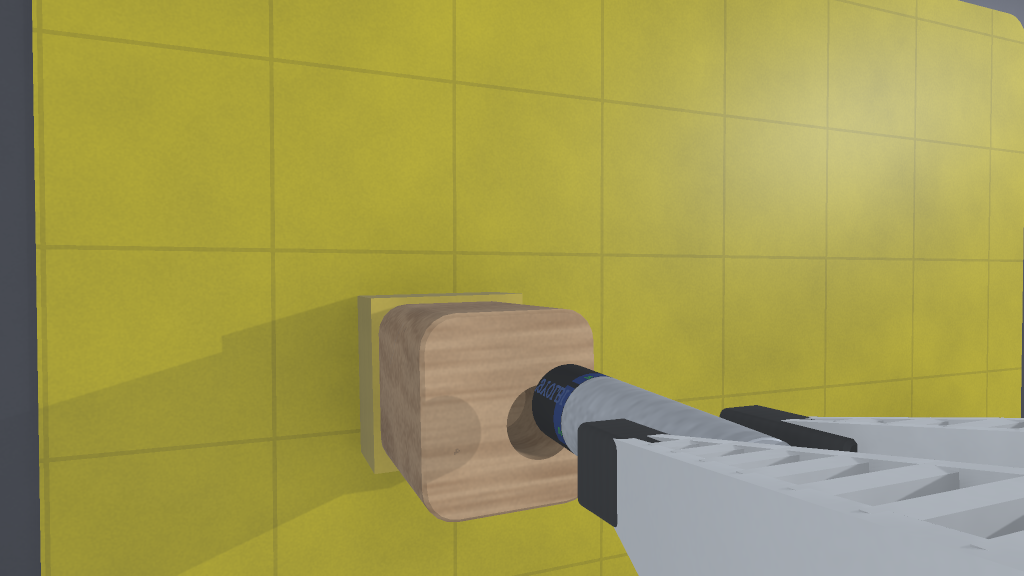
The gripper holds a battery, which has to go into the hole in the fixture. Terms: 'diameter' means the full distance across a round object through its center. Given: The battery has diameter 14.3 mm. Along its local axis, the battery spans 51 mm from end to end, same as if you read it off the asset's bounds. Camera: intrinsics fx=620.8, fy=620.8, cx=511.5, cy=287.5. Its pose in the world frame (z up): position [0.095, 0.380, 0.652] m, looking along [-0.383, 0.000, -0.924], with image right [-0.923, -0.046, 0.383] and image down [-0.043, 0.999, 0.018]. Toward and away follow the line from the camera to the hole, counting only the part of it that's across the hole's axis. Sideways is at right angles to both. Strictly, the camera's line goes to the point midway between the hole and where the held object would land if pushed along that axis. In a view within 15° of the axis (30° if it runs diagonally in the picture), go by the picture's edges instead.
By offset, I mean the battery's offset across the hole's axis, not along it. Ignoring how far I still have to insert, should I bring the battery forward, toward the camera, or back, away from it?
I should bring it back.

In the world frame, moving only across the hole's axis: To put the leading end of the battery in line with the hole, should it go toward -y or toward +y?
+y

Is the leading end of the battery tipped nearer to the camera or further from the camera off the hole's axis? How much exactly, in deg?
1 degree further

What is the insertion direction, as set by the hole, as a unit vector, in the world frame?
[0.00, 0.00, -1.00]

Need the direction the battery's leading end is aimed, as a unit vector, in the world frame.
[-0.03, -0.03, -1.00]

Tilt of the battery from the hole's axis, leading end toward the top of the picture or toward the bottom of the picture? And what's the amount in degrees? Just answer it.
3 degrees up

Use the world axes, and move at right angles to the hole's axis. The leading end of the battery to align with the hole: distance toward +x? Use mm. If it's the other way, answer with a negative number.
-0.4

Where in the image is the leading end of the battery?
(566, 401)

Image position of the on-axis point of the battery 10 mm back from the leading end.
(592, 414)

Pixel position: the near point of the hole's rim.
(510, 408)

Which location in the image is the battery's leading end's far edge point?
(596, 416)

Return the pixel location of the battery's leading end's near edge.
(535, 387)

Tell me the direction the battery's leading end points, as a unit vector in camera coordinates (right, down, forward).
[-0.35, -0.05, 0.94]

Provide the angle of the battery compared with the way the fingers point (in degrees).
4

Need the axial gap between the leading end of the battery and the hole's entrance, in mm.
11.0

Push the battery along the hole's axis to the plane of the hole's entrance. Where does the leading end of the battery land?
(541, 391)
